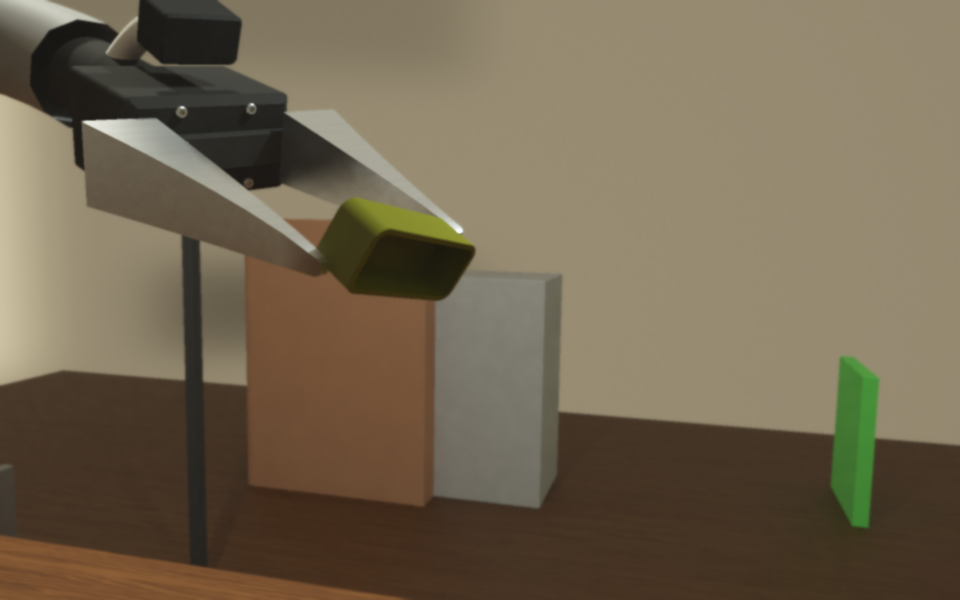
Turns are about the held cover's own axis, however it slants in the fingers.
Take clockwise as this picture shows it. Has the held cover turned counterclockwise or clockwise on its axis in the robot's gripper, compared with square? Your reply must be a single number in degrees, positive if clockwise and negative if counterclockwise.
19
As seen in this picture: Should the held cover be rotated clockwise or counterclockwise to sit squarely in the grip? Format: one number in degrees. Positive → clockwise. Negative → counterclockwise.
-19
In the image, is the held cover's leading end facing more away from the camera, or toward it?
Toward
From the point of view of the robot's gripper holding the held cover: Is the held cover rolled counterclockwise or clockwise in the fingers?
Counterclockwise
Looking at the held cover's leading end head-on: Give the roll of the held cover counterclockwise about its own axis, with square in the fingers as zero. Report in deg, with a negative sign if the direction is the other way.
-19
